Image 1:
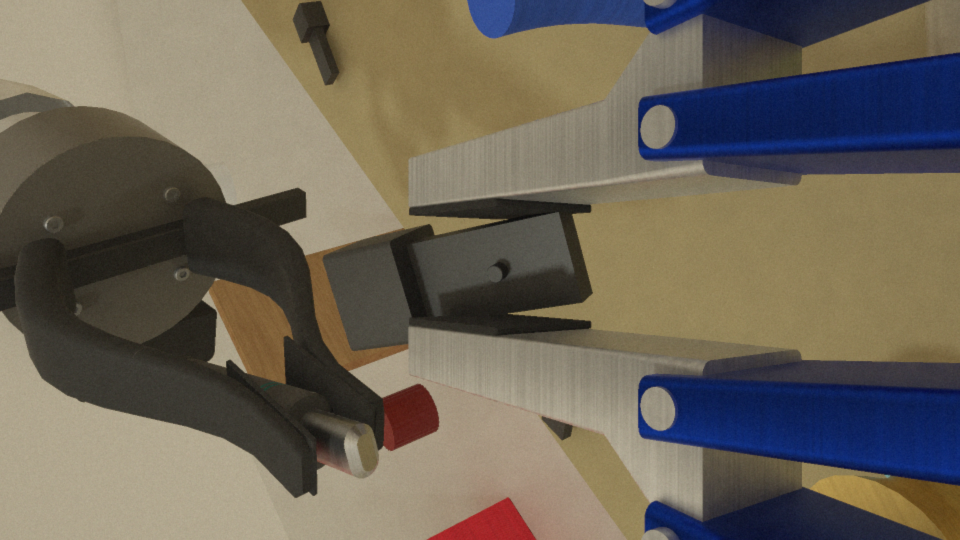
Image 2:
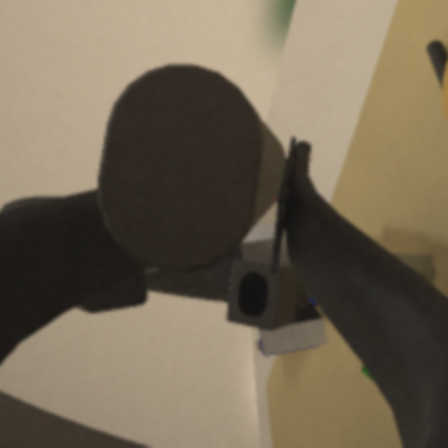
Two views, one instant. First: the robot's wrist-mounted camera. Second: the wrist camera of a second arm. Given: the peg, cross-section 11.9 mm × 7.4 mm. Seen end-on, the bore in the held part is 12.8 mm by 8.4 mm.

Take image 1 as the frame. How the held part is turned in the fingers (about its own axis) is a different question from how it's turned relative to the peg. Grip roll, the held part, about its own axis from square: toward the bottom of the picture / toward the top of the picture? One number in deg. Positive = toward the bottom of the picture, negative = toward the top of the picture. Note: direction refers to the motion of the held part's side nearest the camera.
16

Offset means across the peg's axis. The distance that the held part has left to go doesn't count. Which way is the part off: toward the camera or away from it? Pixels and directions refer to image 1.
Toward the camera, 18 mm.

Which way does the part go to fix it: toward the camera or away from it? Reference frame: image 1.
Away from the camera, 18 mm.

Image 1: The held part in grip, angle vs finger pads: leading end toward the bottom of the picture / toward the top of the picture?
Down

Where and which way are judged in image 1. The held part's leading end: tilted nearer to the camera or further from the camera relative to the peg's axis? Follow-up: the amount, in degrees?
12 degrees nearer

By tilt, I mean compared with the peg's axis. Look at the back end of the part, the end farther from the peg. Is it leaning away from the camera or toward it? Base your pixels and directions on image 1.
Away

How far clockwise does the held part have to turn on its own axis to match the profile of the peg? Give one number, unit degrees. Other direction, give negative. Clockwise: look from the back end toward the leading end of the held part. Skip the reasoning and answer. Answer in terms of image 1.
-1

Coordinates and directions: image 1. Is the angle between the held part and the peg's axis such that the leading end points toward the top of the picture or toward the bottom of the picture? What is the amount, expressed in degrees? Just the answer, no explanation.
15 degrees down

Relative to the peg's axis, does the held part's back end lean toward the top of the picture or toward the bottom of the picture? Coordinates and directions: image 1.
Up
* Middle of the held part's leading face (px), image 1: (358,293)
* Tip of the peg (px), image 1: (367,452)
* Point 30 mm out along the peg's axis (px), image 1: (465,488)
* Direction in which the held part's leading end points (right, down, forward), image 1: [-0.84, 0.16, 0.51]
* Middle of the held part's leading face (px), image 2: (253,294)
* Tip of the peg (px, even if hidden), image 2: (260,169)
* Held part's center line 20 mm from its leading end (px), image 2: (278,290)
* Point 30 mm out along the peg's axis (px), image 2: (267,169)
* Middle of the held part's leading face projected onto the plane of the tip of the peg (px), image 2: (249,302)
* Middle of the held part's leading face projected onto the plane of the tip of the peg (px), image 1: (331,291)
